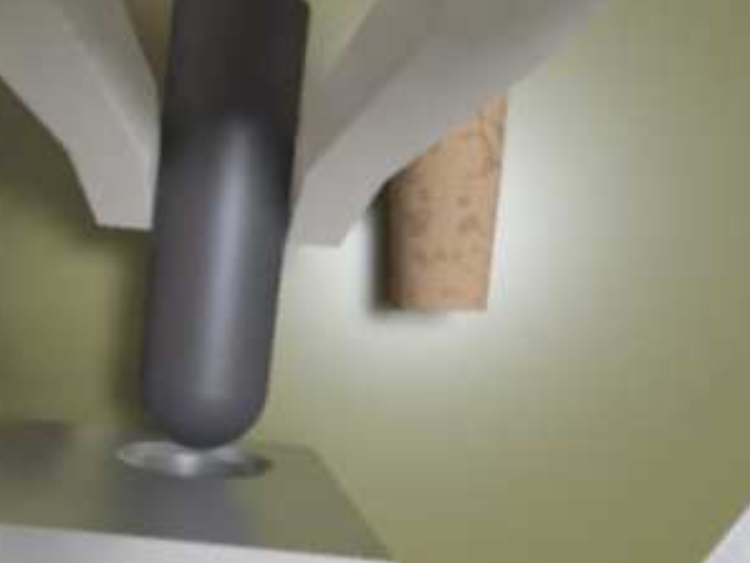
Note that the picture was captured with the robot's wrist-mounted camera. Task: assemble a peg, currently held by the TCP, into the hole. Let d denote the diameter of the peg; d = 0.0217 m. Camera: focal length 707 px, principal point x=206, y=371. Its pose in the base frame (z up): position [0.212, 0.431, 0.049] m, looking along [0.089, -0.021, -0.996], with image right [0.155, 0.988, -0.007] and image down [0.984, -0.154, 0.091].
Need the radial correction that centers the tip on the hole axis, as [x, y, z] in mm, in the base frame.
[0.0, 0.2, -0.1]
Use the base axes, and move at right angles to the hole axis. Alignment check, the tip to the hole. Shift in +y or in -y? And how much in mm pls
0 mm
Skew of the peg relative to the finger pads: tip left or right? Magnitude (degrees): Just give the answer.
0 degrees
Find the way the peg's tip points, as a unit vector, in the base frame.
[0.97, -0.26, 0.00]
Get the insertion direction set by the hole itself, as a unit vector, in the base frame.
[0.97, -0.25, 0.00]
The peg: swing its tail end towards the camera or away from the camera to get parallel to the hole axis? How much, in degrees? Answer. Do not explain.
0 degrees
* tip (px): x=196, y=447
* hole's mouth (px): x=196, y=458
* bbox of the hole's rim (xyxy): [129, 443, 263, 475]
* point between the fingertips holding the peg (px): x=221, y=203
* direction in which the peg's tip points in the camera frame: [-0.10, 0.99, 0.10]
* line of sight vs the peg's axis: 78 degrees
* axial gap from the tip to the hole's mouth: 2 mm
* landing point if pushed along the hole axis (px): x=195, y=458
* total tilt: 0 degrees
